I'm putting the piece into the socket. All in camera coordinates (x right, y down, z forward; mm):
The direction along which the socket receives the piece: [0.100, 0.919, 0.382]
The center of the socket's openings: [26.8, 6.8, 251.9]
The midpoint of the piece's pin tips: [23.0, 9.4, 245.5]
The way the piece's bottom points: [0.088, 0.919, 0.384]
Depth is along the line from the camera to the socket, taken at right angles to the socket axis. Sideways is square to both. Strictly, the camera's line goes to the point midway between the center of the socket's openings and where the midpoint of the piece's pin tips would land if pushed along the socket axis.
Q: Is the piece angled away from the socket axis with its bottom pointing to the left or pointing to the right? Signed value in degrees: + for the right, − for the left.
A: -1

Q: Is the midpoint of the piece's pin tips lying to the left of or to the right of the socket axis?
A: left

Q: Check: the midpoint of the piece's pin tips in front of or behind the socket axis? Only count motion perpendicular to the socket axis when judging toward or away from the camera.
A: in front
